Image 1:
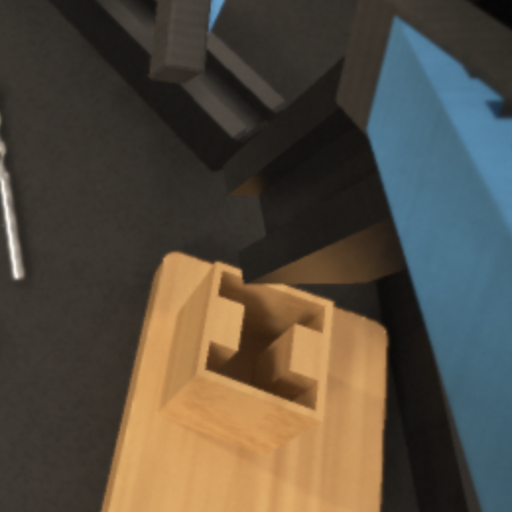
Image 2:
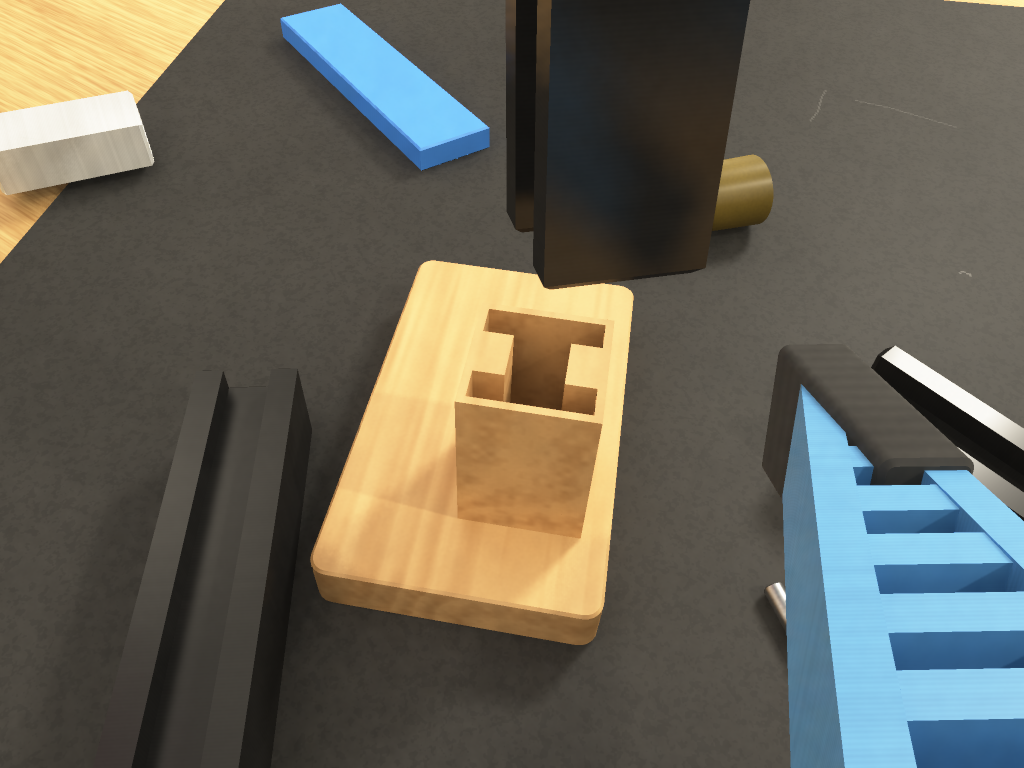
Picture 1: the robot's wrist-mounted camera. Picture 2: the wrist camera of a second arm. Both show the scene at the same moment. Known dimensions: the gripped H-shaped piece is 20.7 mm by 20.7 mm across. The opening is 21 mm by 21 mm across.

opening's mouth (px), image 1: (266, 337)
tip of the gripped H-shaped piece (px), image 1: (288, 223)
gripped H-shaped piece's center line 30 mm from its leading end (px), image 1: (369, 177)
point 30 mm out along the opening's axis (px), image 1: (323, 285)
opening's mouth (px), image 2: (538, 359)
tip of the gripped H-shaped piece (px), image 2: (599, 246)
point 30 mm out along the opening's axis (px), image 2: (551, 214)
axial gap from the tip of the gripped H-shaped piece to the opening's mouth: 32 mm
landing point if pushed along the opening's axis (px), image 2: (576, 401)
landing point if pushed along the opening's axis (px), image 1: (235, 285)
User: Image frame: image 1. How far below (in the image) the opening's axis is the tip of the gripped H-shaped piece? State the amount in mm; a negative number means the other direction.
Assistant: -10
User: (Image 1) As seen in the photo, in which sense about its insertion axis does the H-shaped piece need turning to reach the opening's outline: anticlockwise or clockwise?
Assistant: clockwise
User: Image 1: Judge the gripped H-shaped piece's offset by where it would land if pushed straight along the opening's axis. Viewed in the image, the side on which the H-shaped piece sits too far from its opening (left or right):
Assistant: Left
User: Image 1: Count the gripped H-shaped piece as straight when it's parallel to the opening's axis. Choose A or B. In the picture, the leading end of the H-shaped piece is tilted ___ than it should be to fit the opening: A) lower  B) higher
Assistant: B
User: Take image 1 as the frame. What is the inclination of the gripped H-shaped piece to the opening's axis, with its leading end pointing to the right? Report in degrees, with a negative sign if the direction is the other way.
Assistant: 0.0
